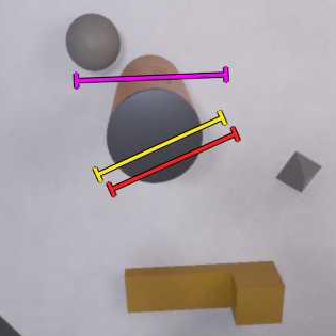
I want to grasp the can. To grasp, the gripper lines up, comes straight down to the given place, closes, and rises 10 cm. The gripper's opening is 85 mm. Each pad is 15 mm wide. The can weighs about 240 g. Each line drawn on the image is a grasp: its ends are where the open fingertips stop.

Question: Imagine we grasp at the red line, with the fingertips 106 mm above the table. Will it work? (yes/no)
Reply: no
